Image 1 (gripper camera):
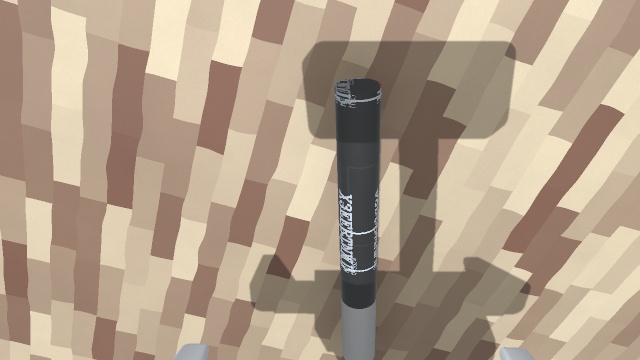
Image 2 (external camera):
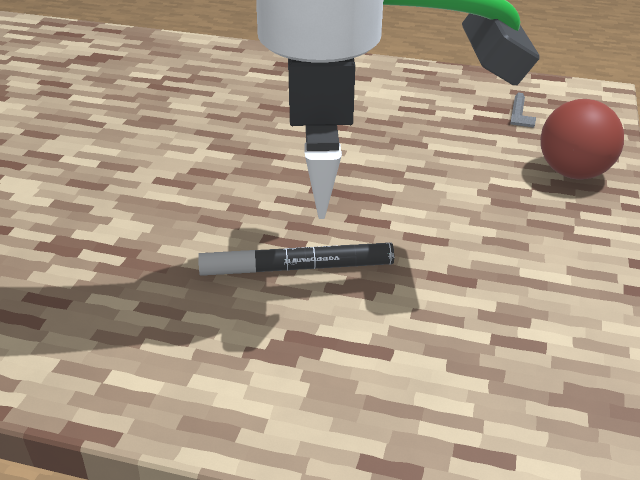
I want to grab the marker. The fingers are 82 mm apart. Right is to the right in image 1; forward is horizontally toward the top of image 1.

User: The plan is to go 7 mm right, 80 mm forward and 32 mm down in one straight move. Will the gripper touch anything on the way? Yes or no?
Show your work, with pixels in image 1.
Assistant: Path of the gripper's tip: (354, 349) to (389, 29)
Height above the table: 73 mm to 41 mm
Nothing is in the way.
Answer: No
